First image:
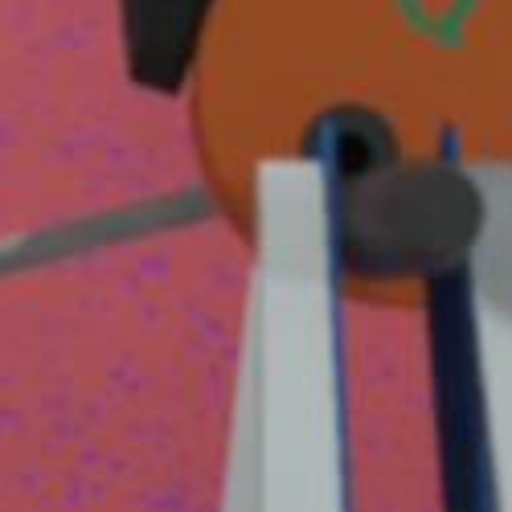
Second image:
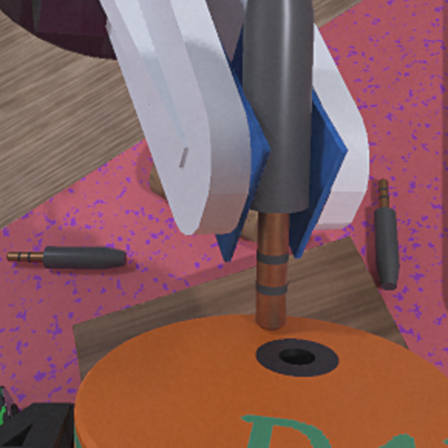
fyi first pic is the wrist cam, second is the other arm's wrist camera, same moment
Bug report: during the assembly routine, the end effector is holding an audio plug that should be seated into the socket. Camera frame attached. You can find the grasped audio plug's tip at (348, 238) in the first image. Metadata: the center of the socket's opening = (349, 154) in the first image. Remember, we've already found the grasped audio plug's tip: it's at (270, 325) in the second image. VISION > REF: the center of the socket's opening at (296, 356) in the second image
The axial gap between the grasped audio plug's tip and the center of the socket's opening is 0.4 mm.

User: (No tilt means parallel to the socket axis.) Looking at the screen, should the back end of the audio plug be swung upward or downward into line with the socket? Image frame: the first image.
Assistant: downward
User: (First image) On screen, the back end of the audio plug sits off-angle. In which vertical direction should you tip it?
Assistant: Down
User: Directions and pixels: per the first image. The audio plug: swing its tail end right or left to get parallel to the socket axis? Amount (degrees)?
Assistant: left, 1 degree
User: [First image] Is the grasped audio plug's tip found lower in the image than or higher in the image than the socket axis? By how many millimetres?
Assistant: lower, 7.0 mm
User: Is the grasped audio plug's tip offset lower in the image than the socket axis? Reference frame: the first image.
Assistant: yes
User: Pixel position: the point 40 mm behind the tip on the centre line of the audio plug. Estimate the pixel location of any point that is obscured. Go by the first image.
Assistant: (438, 211)
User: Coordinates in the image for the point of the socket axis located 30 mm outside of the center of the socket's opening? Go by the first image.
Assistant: (403, 128)
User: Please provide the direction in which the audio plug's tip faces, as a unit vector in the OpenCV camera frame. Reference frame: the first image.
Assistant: [-0.04, 0.10, 0.99]
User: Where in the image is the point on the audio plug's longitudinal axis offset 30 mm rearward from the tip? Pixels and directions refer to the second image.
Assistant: (278, 58)
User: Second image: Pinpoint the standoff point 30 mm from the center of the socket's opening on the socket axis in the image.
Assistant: (305, 64)
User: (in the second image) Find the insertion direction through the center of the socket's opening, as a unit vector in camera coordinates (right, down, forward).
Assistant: [-0.02, 1.00, 0.06]
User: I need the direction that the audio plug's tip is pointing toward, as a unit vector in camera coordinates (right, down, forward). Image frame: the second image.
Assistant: [-0.02, 0.99, 0.10]
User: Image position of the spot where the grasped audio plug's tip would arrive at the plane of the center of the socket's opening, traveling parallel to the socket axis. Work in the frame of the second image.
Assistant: (270, 329)
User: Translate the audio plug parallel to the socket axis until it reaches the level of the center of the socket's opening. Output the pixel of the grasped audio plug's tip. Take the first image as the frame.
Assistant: (348, 238)
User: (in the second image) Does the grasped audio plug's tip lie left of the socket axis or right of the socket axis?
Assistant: left
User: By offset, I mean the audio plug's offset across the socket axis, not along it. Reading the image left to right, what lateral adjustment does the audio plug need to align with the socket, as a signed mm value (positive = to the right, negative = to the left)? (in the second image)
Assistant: +2.9 mm
